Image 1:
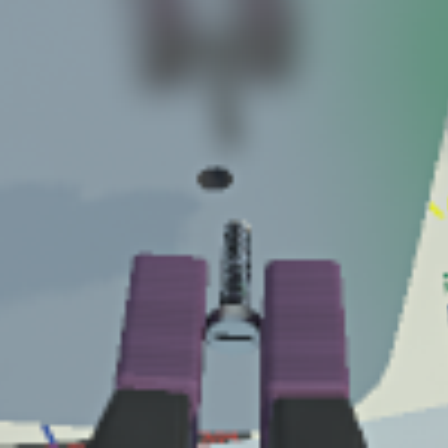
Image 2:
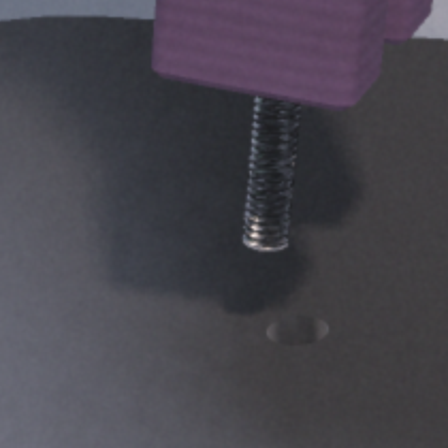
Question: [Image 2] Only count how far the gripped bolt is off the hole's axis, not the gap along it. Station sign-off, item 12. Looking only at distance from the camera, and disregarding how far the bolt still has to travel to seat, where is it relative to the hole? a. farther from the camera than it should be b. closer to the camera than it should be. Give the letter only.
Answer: b
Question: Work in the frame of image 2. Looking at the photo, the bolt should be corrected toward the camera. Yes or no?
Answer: No
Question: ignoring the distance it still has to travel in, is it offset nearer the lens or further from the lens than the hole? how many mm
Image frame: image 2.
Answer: nearer the lens, 1.7 mm
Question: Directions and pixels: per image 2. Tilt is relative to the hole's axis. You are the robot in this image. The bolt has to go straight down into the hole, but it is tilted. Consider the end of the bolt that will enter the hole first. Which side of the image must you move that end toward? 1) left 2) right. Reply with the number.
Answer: 2
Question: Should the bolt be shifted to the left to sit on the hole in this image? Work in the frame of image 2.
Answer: No
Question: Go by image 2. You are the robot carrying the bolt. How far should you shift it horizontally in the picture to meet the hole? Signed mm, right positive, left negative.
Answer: +1.7 mm
